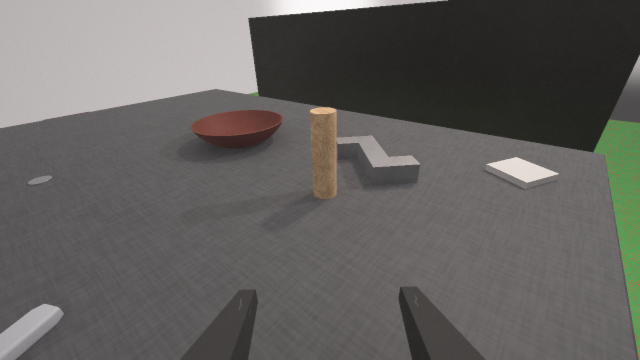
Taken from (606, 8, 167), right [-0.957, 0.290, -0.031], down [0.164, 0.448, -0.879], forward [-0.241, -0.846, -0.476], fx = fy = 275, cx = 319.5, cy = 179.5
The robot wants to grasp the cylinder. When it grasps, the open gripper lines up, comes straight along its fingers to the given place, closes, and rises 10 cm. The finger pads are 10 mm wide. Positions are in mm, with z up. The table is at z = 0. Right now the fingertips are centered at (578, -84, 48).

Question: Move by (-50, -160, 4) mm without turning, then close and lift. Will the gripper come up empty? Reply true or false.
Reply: true
